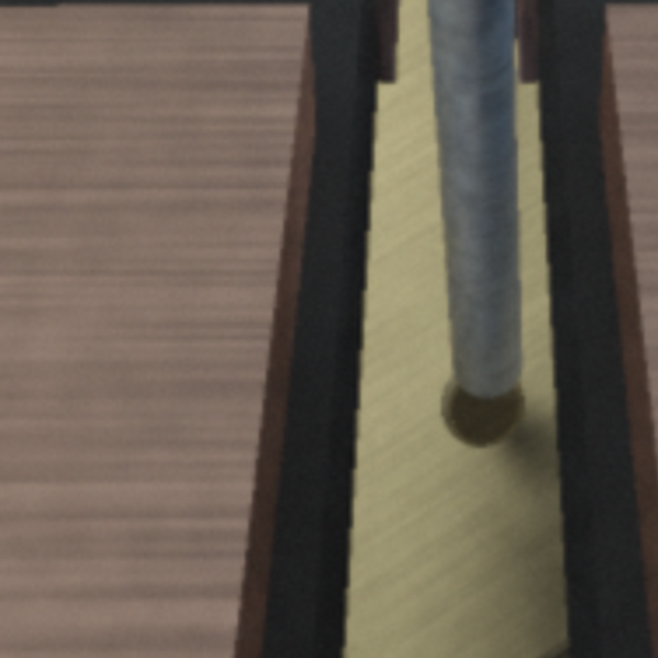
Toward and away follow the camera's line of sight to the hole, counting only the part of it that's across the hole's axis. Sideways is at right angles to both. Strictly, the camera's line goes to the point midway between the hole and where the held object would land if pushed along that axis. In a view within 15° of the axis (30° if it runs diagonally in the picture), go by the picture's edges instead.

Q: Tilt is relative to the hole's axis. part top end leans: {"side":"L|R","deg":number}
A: {"side":"R","deg":12}
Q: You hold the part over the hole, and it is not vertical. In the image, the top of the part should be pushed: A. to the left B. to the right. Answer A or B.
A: A
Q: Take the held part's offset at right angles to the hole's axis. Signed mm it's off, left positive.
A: -1.3 mm
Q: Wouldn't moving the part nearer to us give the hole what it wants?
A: No
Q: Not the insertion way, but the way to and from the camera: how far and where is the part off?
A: 0.6 mm too close to the camera
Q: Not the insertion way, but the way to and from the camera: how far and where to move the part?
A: 0.6 mm farther from the camera
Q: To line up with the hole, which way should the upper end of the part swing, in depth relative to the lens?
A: Toward the lens
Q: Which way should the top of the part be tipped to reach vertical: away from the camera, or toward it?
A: toward
